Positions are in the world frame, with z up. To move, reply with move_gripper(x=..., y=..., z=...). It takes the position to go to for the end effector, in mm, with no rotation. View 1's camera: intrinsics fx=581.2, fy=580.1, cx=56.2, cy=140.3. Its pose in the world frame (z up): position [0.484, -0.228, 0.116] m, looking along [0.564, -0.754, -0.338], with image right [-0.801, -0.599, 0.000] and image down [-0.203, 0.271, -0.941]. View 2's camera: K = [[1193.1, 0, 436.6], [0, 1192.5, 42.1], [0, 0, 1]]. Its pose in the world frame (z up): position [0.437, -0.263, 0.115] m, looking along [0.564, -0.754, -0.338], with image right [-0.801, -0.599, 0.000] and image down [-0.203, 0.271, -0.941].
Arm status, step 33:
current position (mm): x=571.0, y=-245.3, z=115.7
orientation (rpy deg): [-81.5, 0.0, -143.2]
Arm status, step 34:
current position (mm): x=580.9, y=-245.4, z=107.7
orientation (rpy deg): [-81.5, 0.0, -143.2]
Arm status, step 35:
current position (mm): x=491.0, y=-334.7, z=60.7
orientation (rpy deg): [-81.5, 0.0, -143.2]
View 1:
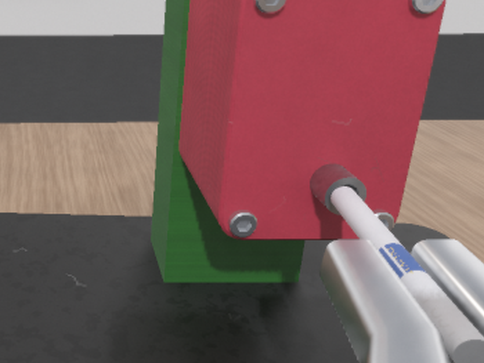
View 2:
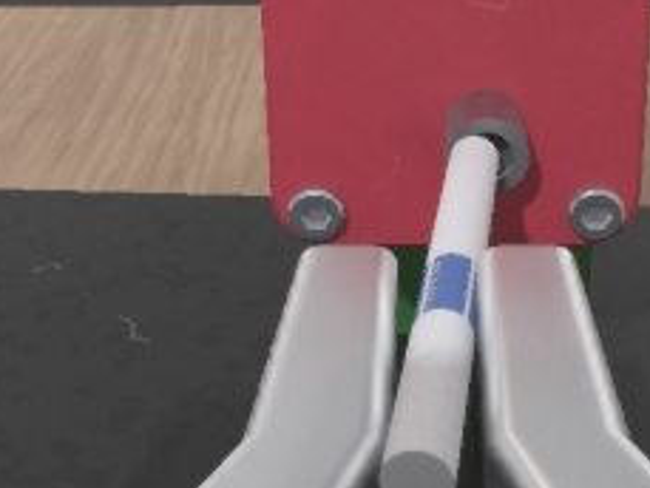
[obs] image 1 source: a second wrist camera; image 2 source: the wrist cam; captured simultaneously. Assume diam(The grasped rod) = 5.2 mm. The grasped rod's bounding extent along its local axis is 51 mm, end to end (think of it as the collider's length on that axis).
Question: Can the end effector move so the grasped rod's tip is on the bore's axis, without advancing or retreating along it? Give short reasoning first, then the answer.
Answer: Now at x=491.0, y=-334.7, z=60.7
Move by x=-1.1, y=-0.9, z=-0.6
x: 491.0 - 1.1 = 489.9
y: -334.7 - 0.9 = -335.6
z: 60.7 - 0.6 = 60.1
Answer: move_gripper(x=489.9, y=-335.6, z=60.1)
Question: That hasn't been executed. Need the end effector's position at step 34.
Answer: x=580.9, y=-245.4, z=107.7
